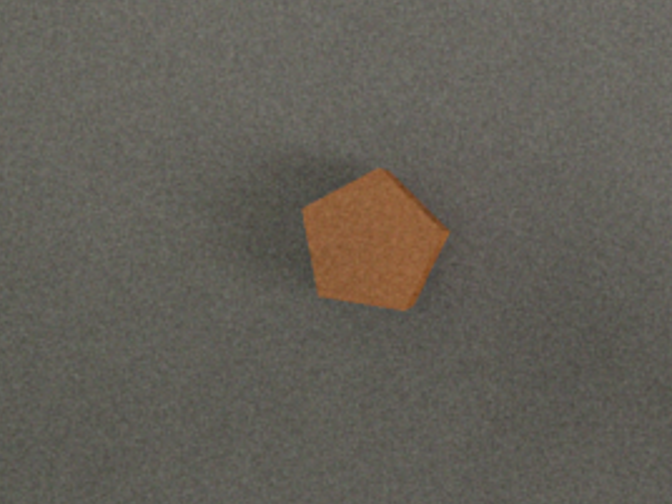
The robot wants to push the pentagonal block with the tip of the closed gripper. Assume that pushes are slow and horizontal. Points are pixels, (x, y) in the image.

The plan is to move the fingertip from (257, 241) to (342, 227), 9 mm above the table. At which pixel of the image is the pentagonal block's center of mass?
(375, 243)

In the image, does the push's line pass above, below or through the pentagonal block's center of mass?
Above it

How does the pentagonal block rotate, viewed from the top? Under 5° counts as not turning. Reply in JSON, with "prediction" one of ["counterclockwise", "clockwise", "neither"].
{"prediction": "clockwise"}
